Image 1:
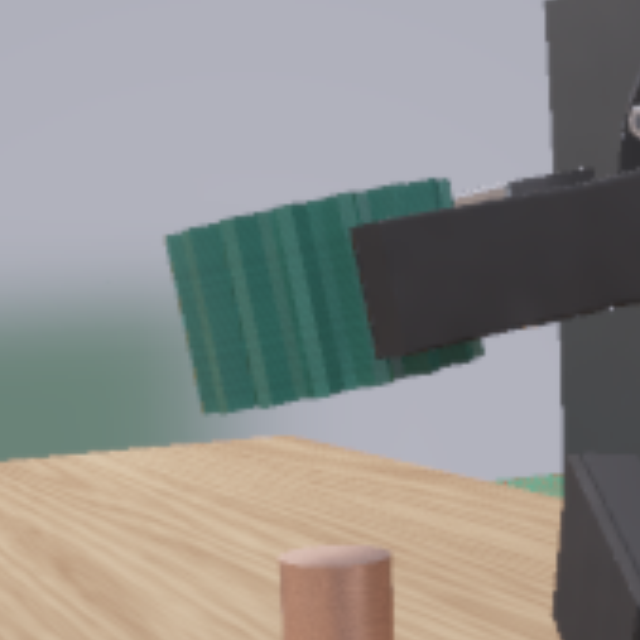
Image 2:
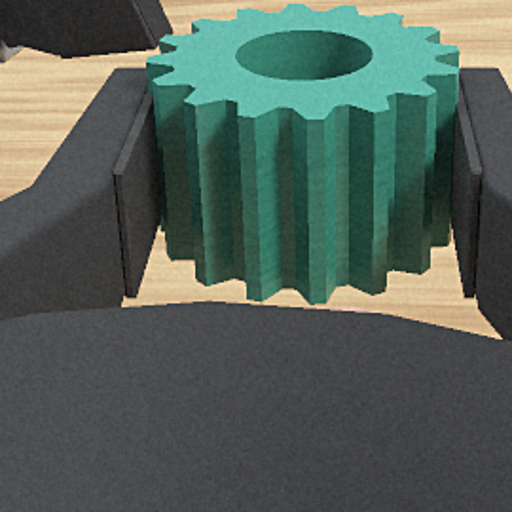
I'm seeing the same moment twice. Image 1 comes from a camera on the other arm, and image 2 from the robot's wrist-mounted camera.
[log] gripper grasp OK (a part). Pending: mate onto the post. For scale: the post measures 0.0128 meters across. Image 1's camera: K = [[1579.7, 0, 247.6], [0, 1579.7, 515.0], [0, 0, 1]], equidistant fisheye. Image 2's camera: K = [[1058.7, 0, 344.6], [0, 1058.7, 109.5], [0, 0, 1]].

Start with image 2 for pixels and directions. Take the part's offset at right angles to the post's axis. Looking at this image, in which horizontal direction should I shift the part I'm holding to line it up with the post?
To the right.

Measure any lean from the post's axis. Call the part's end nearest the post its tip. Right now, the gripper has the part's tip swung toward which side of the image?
Left

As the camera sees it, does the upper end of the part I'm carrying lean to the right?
Yes

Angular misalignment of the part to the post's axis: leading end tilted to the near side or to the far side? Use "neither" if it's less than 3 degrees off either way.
near side

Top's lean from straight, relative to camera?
7° away from the camera.

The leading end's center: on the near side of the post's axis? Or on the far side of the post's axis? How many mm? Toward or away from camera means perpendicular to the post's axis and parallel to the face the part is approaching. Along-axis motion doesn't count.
near side, 0.6 mm

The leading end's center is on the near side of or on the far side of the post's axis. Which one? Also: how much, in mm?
near side, 0.6 mm
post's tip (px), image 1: (335, 555)
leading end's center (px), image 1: (342, 382)
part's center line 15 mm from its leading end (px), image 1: (314, 249)
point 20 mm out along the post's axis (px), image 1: (327, 378)
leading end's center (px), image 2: (307, 220)
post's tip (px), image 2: (341, 343)
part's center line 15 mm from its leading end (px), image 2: (305, 96)
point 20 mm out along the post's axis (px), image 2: (324, 211)
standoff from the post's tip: 19.5 mm
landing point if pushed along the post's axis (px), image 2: (325, 348)
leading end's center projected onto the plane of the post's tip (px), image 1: (350, 556)

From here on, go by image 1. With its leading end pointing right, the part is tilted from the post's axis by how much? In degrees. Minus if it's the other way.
+9

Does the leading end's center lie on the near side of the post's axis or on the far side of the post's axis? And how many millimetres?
near side, 1.3 mm
